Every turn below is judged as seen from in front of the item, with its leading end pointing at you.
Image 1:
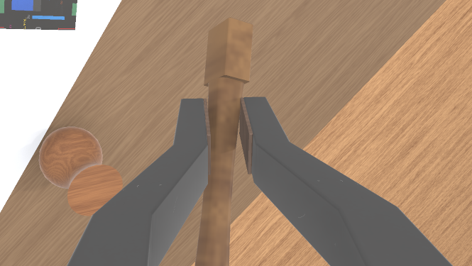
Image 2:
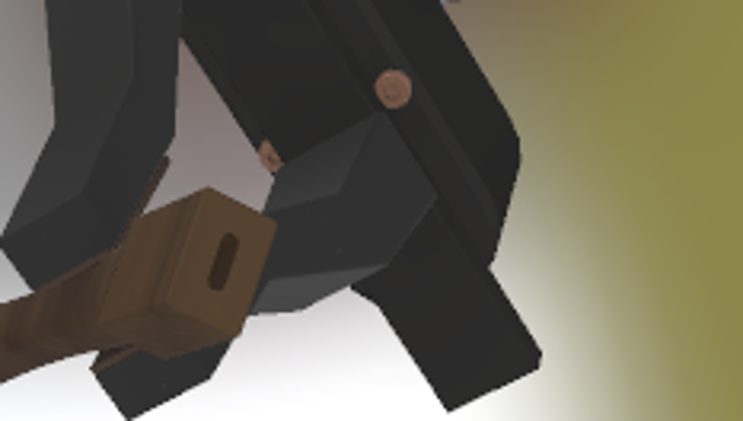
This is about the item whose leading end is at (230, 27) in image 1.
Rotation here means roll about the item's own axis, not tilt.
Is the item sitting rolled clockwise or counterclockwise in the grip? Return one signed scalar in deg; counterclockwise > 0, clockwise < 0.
28
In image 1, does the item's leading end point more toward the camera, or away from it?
away
